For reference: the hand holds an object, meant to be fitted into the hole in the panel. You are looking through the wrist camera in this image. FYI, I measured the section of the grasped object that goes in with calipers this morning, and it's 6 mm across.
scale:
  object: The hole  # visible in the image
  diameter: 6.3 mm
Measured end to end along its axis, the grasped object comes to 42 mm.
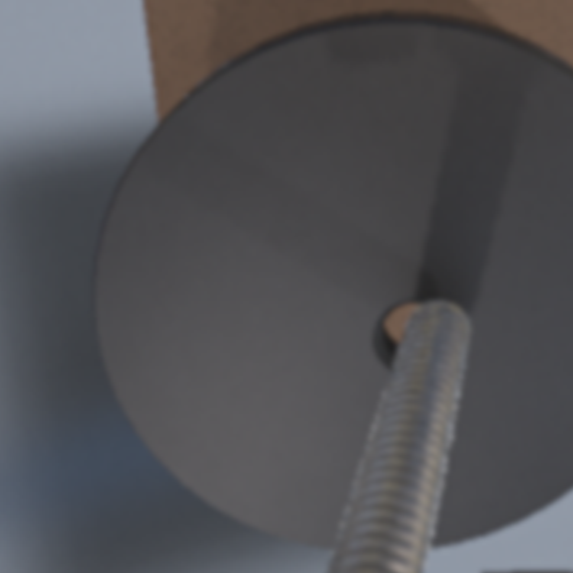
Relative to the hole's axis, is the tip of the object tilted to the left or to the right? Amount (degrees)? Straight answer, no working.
7.1 degrees right
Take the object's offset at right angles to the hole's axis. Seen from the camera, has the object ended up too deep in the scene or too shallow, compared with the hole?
Too shallow
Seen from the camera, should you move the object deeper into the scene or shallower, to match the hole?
Deeper
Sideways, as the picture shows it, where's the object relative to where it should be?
Too far right
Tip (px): [438, 328]
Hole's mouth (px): [415, 338]
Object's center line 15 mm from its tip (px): [412, 431]
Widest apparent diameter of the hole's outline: 68 px
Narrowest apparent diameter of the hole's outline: 60 px
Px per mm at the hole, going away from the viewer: 9.7
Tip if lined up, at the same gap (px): [414, 351]
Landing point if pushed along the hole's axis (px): [439, 315]
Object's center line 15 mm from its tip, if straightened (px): [437, 429]
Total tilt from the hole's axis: 7.1 degrees
